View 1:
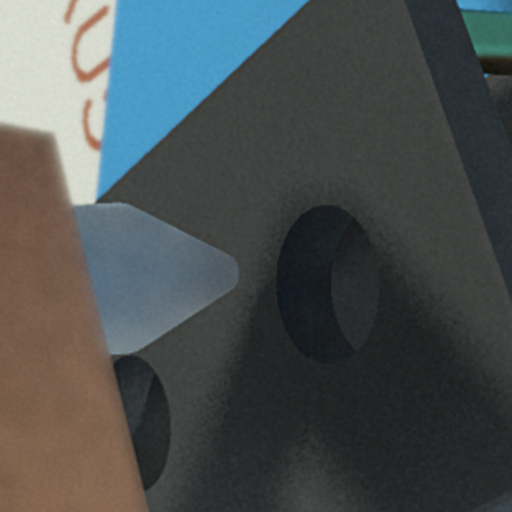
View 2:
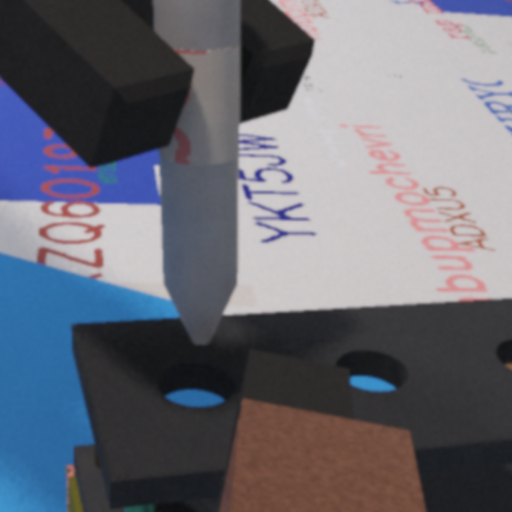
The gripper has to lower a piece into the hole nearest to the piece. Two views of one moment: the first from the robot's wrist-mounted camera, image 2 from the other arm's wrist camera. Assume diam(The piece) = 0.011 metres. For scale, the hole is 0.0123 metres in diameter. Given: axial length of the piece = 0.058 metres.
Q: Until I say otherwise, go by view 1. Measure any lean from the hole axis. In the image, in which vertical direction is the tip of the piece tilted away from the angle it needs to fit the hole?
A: Up
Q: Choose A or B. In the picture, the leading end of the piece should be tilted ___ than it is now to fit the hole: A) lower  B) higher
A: A
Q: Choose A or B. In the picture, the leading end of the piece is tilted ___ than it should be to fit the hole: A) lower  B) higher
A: B
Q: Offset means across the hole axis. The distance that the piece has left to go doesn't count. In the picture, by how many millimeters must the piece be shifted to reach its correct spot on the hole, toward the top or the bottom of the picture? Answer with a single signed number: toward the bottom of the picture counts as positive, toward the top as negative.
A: +1 mm
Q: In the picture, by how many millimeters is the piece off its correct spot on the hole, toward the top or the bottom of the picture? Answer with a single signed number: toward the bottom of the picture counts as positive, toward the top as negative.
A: -1 mm
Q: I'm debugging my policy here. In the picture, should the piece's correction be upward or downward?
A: Downward
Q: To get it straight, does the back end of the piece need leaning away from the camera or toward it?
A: Away from the camera
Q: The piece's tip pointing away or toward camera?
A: away
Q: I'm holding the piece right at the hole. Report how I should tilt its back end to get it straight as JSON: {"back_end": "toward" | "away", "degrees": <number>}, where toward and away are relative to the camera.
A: {"back_end": "away", "degrees": 4.6}
